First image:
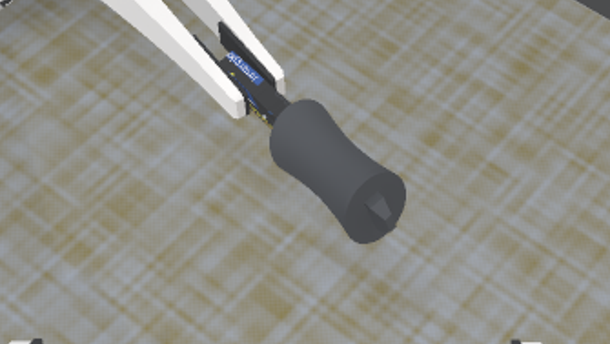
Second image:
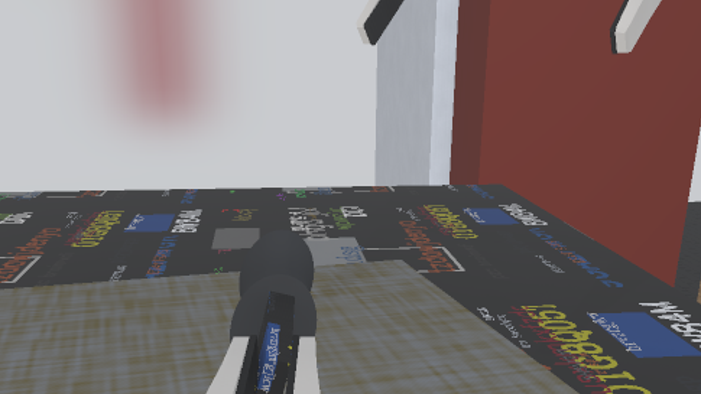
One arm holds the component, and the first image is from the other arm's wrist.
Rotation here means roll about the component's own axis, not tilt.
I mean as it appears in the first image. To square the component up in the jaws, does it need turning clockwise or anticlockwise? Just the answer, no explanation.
clockwise
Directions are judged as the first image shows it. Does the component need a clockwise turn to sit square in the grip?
yes
